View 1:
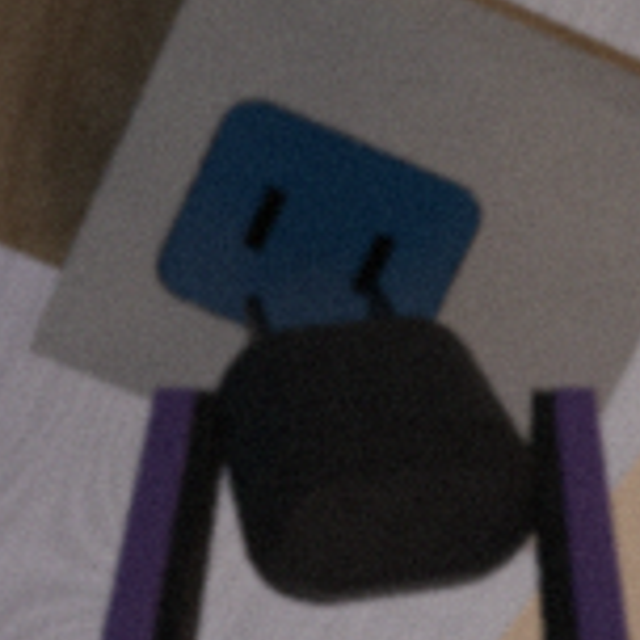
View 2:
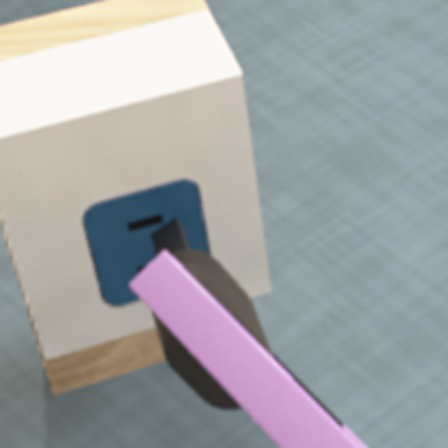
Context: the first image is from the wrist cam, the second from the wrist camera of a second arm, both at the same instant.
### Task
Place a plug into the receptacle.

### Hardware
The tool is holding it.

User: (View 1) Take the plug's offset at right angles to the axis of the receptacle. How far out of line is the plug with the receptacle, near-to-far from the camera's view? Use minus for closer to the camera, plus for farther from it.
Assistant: +6.0 mm
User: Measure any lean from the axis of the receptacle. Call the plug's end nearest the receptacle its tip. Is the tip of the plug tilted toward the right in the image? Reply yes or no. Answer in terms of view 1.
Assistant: no
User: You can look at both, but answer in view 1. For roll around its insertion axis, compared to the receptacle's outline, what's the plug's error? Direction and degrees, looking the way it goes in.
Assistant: Counterclockwise 25°
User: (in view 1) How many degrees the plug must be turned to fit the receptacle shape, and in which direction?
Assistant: 25° clockwise
